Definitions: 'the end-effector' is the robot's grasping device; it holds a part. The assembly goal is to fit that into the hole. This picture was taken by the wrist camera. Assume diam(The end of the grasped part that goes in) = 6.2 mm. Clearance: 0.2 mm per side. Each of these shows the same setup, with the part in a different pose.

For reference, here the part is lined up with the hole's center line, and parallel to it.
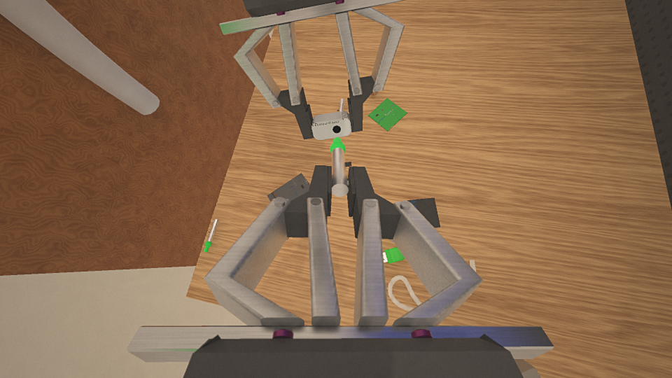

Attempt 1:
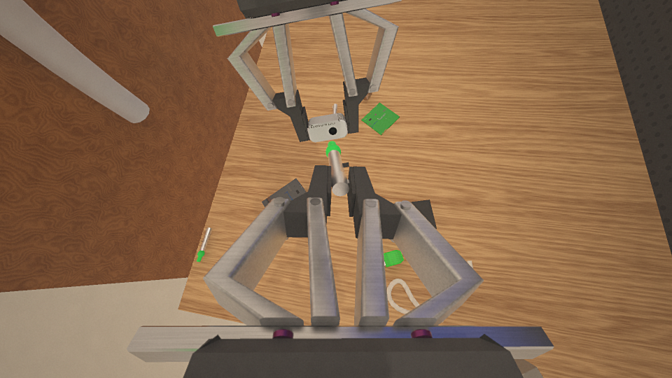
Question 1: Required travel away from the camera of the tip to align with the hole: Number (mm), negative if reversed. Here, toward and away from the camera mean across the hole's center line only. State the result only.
-3
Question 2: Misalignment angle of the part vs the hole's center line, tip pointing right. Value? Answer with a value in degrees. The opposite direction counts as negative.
-3

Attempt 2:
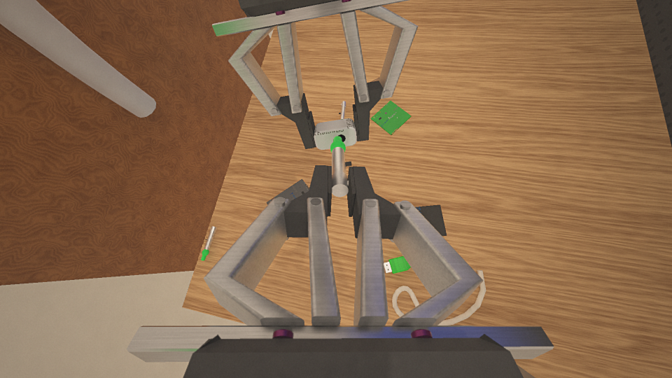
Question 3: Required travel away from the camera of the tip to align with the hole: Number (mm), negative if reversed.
0
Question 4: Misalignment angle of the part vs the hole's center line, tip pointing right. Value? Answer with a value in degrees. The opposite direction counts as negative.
0

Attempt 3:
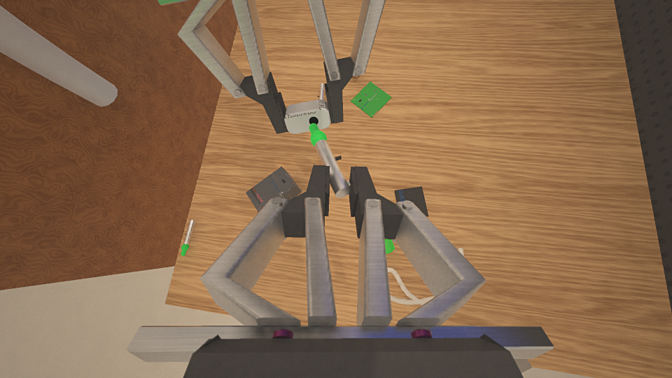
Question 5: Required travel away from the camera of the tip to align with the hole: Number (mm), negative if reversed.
-1
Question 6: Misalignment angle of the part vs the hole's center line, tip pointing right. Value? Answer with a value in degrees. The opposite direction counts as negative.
-16

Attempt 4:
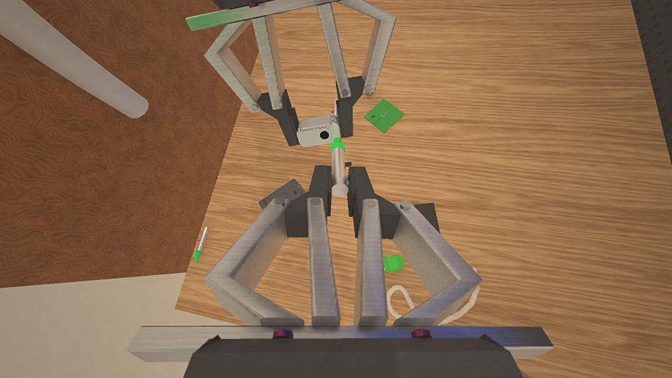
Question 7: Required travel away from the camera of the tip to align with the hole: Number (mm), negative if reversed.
-4
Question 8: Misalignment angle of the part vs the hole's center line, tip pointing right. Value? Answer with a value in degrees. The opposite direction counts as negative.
0
